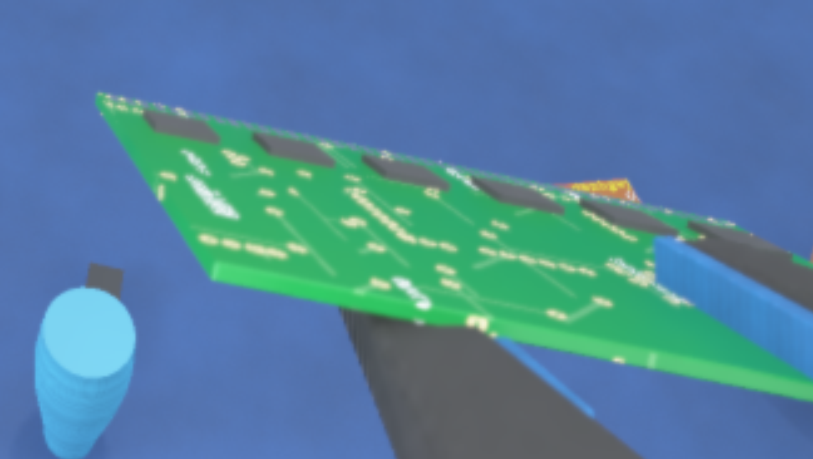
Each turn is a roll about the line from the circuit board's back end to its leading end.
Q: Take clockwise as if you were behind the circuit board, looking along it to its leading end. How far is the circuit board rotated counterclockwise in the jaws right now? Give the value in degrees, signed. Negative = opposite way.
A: -13
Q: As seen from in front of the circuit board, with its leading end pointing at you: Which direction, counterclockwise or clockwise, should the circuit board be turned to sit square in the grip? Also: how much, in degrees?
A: Clockwise, 13°
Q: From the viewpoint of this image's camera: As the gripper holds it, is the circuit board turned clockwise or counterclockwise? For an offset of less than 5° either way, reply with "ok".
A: Clockwise
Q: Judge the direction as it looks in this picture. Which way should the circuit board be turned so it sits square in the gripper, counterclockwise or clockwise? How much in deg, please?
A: Counterclockwise, 13°
